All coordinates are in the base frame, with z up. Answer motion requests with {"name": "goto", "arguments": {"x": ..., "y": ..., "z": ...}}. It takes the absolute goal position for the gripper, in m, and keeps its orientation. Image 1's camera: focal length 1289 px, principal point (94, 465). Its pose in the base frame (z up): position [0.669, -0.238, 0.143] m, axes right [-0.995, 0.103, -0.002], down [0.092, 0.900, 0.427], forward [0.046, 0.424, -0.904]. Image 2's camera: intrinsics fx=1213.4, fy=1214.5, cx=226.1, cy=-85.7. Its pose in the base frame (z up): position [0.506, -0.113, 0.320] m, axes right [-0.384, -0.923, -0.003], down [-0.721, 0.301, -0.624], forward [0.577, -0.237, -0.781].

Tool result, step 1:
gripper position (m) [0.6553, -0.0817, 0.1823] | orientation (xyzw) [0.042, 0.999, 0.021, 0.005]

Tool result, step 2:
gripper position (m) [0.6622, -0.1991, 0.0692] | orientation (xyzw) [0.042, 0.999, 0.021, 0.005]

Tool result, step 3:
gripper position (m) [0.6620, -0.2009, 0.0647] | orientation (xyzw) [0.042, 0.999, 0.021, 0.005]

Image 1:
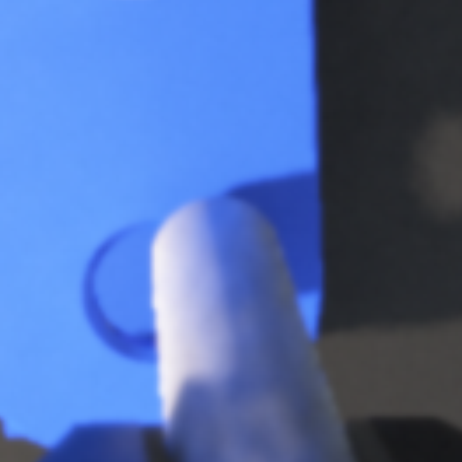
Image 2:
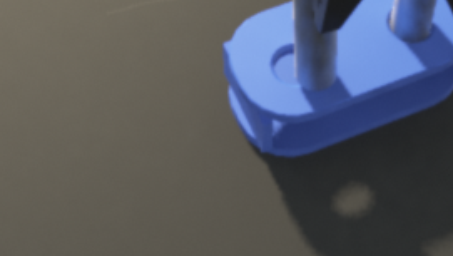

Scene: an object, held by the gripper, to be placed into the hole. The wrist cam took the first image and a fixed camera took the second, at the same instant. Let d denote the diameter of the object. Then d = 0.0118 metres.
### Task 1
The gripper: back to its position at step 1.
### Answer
{"name": "goto", "arguments": {"x": 0.6553, "y": -0.0817, "z": 0.1823}}
